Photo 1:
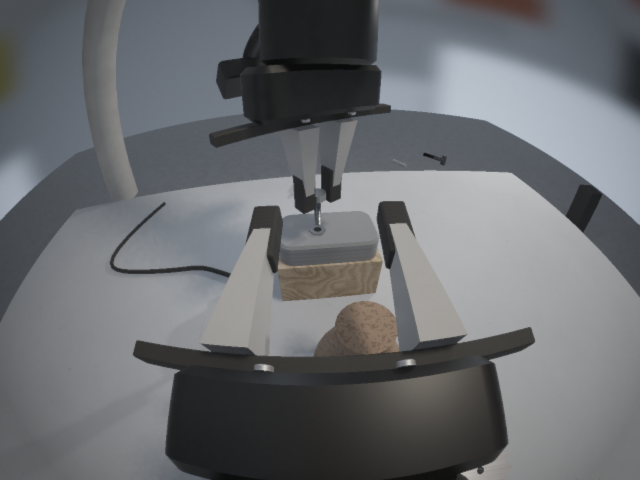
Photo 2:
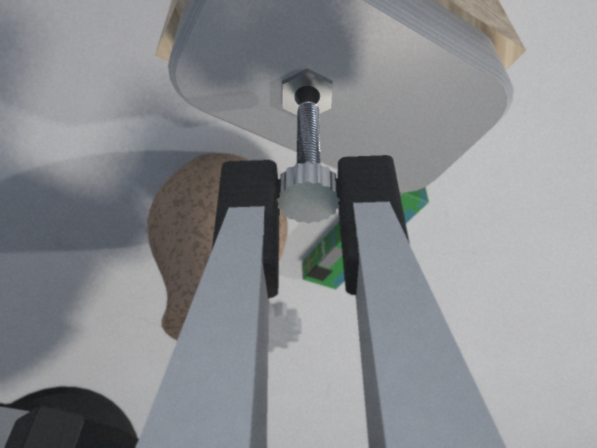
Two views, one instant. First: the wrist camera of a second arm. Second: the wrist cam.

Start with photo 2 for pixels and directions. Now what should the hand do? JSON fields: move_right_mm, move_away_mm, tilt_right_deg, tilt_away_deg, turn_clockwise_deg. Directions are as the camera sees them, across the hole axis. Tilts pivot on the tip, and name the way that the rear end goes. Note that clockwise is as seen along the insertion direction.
{"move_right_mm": -0.1, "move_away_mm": 0.0, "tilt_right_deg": 2, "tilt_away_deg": -2, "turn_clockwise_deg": 0}
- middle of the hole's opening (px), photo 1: (317, 229)
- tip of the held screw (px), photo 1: (317, 224)
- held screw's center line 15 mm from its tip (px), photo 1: (317, 207)
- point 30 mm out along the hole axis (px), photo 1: (317, 194)
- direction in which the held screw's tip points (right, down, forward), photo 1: [-0.01, 0.76, 0.65]
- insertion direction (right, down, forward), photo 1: [-0.01, 0.78, 0.62]
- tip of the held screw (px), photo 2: (308, 109)
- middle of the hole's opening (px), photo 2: (307, 96)
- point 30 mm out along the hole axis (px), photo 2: (311, 191)
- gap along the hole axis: 4.8 mm
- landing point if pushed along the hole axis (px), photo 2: (307, 96)
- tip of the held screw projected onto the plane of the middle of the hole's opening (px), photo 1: (317, 229)
